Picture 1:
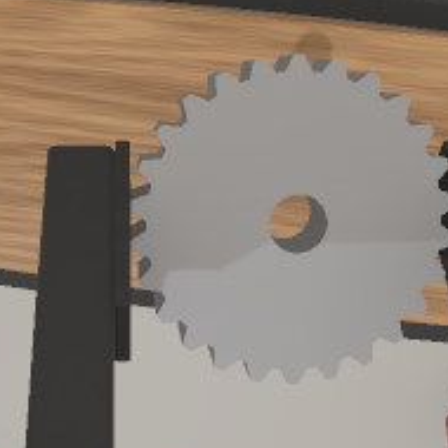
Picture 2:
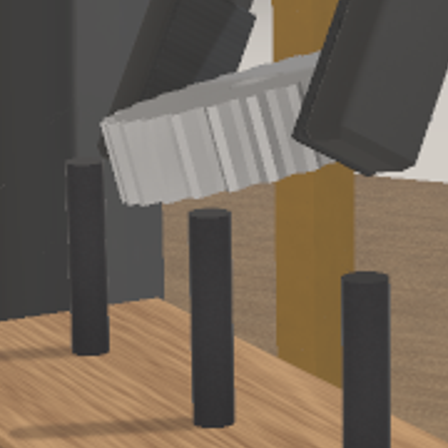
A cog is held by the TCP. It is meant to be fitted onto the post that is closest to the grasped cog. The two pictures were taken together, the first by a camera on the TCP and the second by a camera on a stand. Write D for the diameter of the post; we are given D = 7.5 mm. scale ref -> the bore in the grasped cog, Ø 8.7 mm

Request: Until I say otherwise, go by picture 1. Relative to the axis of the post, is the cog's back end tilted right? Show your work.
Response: Leading end at (283, 211)
10 mm back along its center line: (294, 221)
If it were straight, that would be at (281, 231)
The difference has a component of 11.7 px right
At about 6.73 px/mm, that's 11.7 / 6.73 = 1.7 mm
Its back end leans asin(1.7 / 10) = 10° that way, so its leading end points left
Answer: yes
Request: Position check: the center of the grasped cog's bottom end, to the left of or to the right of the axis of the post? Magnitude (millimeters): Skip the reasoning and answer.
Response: 6.3 mm right
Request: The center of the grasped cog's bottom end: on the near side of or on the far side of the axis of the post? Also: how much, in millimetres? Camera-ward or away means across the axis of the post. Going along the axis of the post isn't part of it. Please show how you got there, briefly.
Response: Picture 1: leading end at (283, 211), post at (241, 236)
Picture 2: leading end at (276, 159), post at (365, 277)
Let g be the gap along the axis, d the offset away from picture 1's camera, and s the offset to the right in picture 1
s ≈ 6.3 mm
In picture 1 it looks -5.3 mm out along the axis: 0.33 g + 0.94 d - 0.05 s = -5.3
In picture 2 it looks 18.1 mm out along the axis: 0.97 g + 0.12 d + 0.22 s = 18.1
Solving: g = 18.7 mm, d = -11.9 mm
Answer: 11.9 mm to the near side
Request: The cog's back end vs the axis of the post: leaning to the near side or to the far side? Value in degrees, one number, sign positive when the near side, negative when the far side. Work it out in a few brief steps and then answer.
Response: Leading end at (283, 211)
10 mm back along its center line: (294, 221)
If it were straight, that would be at (281, 231)
The difference has a component of 11.8 px to the near side
At about 6.43 px/mm, that's 11.8 / 6.43 = 1.8 mm
Its back end leans asin(1.8 / 10) = 10° that way, so its leading end points to the far side
Answer: 10
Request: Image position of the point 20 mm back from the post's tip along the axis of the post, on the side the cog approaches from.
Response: (232, 276)
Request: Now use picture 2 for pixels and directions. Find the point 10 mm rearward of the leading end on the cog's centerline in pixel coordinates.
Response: (260, 96)
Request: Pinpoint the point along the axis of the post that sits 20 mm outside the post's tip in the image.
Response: (364, 149)
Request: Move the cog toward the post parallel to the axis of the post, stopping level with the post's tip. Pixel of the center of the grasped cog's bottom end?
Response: (278, 277)
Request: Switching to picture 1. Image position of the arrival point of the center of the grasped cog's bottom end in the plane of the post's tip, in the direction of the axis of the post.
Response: (286, 180)
